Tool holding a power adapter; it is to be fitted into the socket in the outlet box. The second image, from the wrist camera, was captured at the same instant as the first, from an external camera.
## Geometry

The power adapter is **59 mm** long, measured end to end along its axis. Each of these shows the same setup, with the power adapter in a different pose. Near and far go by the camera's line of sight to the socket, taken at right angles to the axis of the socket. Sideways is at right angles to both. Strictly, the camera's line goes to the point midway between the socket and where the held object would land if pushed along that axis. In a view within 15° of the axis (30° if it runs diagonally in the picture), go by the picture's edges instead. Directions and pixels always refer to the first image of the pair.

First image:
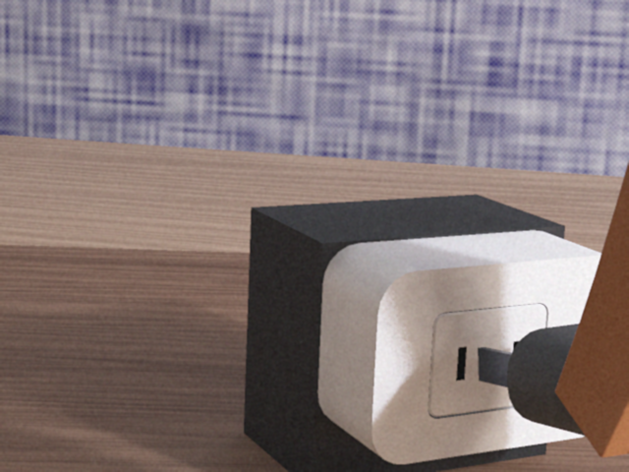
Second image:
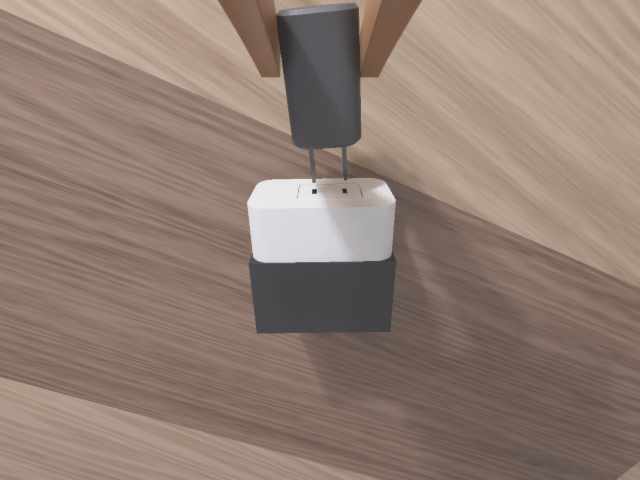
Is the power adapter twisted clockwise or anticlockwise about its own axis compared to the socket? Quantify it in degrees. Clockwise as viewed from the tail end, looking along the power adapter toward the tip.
0.0 degrees
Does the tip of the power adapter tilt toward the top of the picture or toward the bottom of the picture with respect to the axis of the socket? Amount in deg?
down, 10.1 degrees
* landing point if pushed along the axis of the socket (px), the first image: [489, 350]
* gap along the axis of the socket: 6.0 mm

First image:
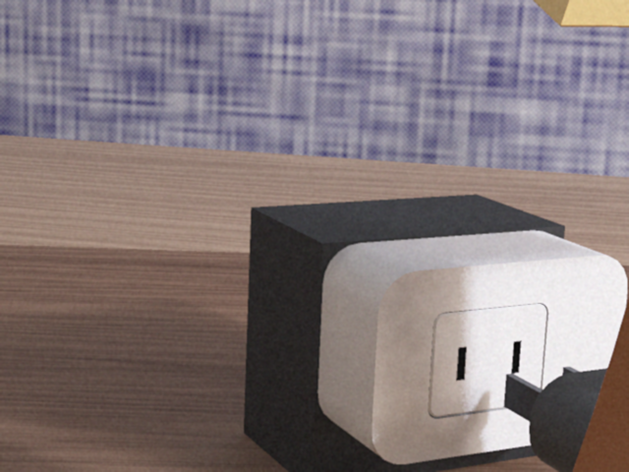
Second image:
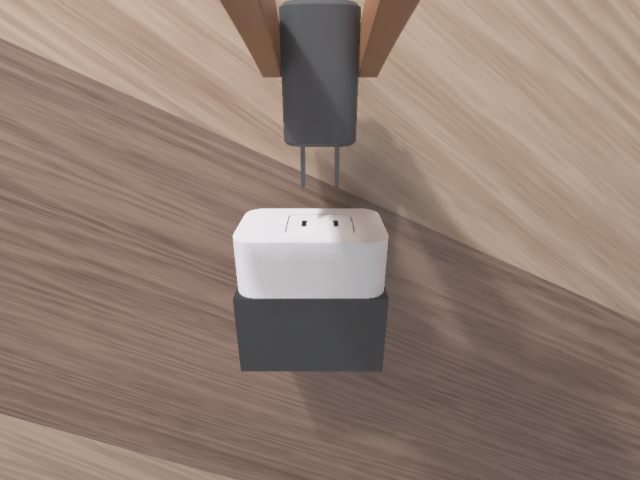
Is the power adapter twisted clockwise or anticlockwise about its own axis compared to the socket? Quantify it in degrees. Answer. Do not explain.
0.0 degrees
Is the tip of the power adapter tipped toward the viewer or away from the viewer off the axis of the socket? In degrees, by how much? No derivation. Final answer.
0.0 degrees
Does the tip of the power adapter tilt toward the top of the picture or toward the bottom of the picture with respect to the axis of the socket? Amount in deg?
0.0 degrees
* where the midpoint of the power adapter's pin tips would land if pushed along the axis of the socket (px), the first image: [489, 360]
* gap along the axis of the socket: 15.7 mm

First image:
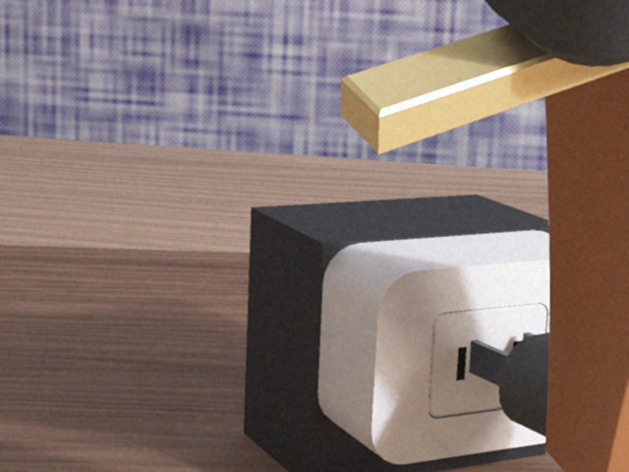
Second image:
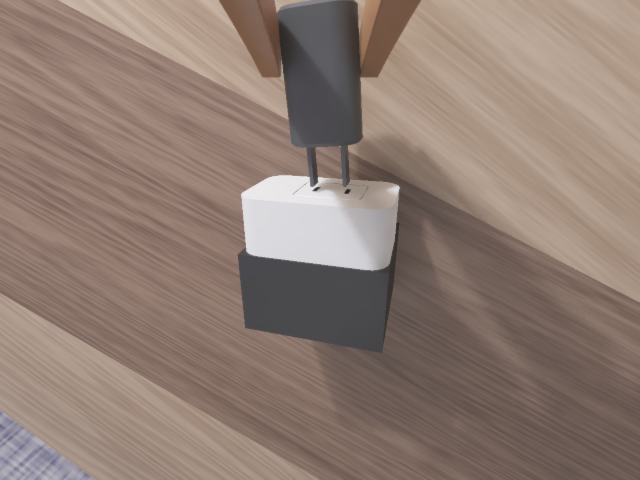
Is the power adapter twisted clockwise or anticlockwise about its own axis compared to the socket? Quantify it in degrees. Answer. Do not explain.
anticlockwise, 0.2 degrees
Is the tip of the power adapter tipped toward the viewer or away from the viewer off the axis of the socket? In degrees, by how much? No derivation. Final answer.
toward, 3.7 degrees
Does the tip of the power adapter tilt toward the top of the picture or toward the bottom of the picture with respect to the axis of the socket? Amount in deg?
down, 3.3 degrees
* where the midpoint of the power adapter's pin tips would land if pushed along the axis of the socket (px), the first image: [490, 347]
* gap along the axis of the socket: 2.8 mm

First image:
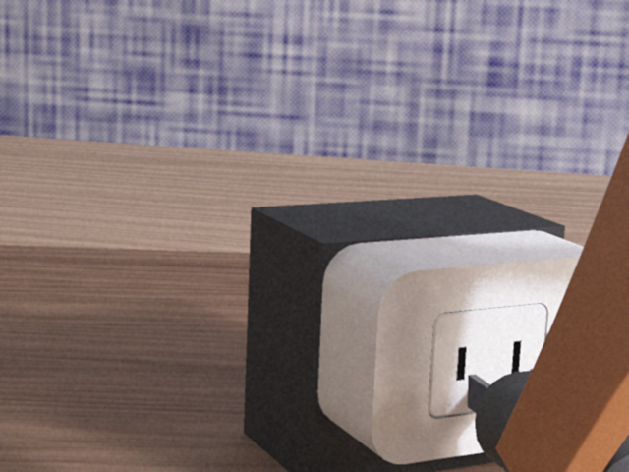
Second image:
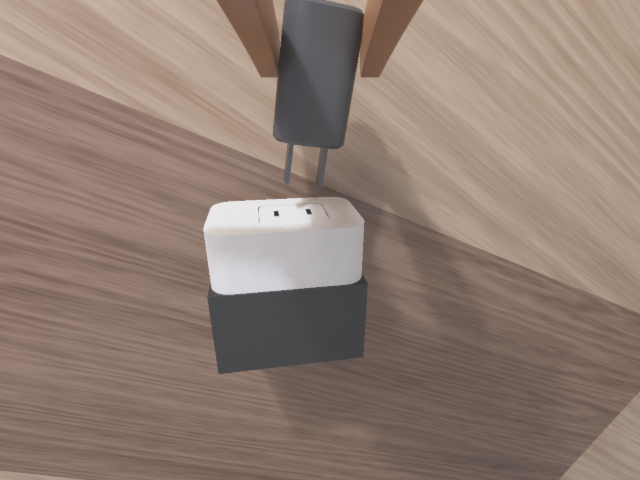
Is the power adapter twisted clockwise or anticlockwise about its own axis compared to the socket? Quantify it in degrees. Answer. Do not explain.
anticlockwise, 1.7 degrees
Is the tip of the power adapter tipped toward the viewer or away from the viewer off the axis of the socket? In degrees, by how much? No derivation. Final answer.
away, 7.9 degrees
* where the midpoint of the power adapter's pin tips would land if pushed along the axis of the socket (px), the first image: [470, 368]
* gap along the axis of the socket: 11.0 mm

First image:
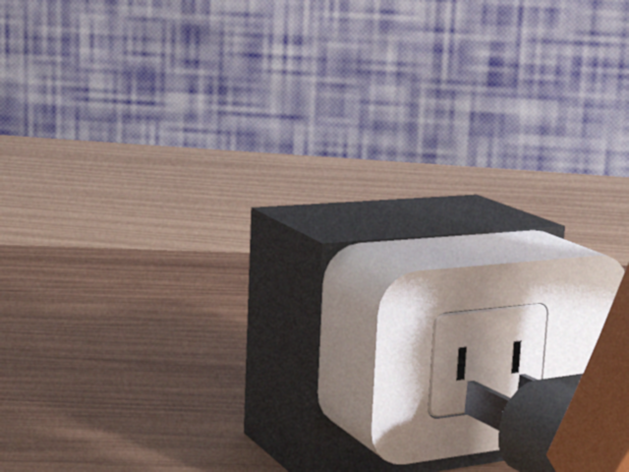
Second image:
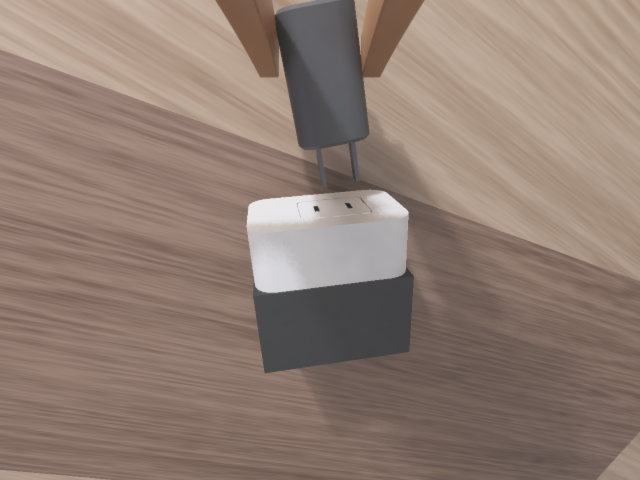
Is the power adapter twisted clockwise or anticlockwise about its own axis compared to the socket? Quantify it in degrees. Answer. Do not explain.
clockwise, 2.4 degrees
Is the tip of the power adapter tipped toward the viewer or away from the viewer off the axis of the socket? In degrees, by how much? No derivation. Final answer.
toward, 6.2 degrees
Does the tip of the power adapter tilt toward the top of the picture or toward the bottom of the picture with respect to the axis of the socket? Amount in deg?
down, 3.1 degrees
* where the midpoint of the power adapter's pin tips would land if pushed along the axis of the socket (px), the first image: [470, 379]
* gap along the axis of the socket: 8.2 mm
